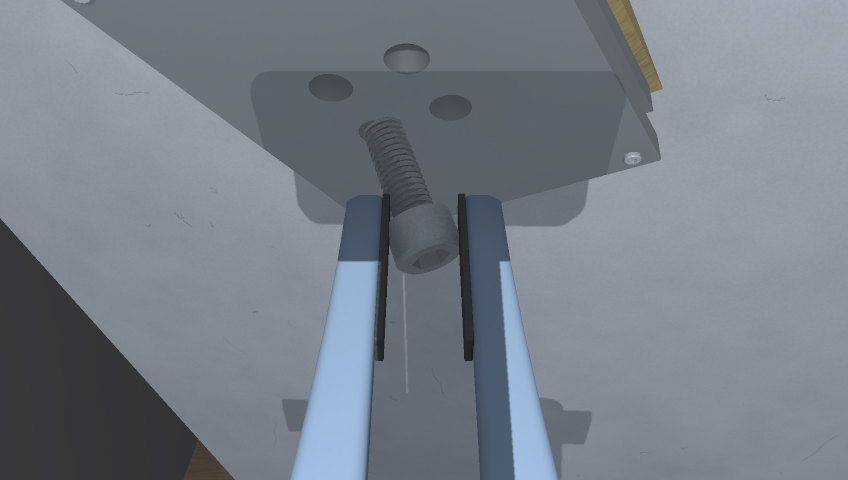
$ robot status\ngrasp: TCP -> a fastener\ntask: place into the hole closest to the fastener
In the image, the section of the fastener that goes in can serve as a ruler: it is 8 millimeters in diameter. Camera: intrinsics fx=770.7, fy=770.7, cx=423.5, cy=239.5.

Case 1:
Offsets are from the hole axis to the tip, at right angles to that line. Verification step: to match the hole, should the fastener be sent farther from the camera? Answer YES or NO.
NO
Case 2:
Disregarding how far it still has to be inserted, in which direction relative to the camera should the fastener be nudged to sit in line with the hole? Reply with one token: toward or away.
toward
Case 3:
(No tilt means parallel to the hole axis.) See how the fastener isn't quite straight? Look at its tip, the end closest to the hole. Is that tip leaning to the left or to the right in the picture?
Left
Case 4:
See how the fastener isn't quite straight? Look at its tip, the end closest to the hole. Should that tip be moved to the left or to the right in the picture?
Right
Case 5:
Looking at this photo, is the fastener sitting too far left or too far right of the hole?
It's sitting too far left.
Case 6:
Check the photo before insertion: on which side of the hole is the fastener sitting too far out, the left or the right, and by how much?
The left, 4.4 mm
